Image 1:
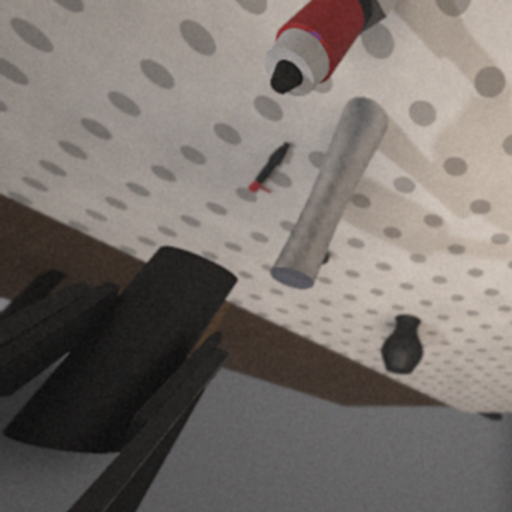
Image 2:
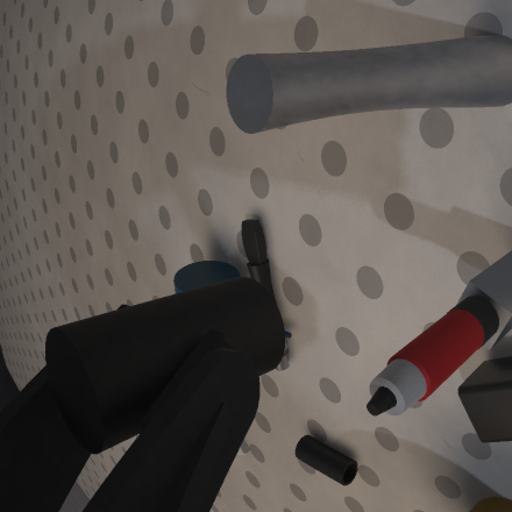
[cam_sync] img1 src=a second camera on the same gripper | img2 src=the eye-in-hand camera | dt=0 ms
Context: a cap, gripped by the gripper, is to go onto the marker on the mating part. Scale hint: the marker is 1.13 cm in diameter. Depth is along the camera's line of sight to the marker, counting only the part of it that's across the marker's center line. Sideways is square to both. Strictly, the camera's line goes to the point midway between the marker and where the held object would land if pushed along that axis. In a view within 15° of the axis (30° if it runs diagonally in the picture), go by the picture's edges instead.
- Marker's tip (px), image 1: (278, 86)
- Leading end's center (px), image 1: (201, 264)
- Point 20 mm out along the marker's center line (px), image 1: (228, 145)
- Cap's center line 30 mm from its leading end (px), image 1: (93, 408)
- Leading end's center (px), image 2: (252, 325)
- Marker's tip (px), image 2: (372, 409)
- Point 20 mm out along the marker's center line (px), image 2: (315, 459)
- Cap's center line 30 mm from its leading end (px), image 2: (101, 381)
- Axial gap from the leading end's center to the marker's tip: 27.1 mm
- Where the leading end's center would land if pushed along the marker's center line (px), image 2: (353, 269)
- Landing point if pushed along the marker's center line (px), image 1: (257, 183)

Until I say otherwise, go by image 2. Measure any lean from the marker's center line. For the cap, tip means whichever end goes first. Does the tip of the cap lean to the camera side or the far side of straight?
It leans to the far side, by 10°.

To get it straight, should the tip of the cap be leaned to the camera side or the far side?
Lean it 10° to the camera side.

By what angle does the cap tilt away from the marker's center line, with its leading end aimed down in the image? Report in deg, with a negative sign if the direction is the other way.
5

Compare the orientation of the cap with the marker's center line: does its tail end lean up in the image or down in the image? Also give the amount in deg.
Up, 5°

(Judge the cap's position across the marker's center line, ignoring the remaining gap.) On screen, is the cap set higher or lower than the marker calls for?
higher

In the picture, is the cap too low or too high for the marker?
It's too high in the picture.

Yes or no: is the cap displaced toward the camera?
Yes

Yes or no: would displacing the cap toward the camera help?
No
